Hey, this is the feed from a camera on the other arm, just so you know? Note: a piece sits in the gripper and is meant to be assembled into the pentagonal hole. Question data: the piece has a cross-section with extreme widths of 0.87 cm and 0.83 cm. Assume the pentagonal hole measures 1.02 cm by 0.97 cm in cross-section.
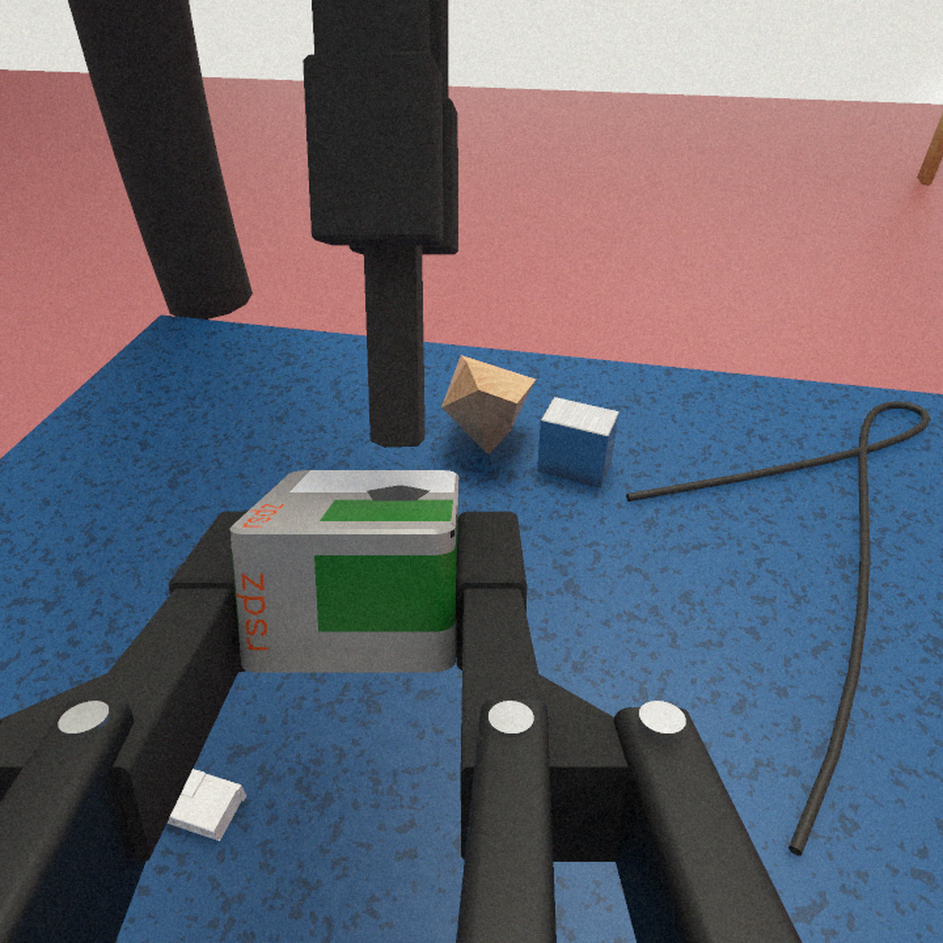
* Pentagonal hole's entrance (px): [397, 493]
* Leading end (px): [398, 442]
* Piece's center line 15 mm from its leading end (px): [396, 345]
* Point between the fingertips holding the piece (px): [393, 247]
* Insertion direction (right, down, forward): [0.00, 0.97, 0.23]
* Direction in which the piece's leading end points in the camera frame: [0.00, 0.97, 0.24]
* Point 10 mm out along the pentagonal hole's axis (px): [395, 430]
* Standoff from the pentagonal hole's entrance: 7.6 mm
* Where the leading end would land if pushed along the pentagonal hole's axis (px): [400, 489]

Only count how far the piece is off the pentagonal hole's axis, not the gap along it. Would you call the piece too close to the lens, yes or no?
No

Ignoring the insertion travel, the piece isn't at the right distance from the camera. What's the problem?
It's too far from the camera.

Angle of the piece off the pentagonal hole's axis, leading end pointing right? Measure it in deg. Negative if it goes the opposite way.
0

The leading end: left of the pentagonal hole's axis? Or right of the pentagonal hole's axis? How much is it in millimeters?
0.4 mm right

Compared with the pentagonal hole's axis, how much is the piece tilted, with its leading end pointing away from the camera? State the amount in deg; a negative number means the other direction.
1

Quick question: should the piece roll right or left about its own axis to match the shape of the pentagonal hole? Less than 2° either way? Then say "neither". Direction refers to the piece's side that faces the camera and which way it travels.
Left
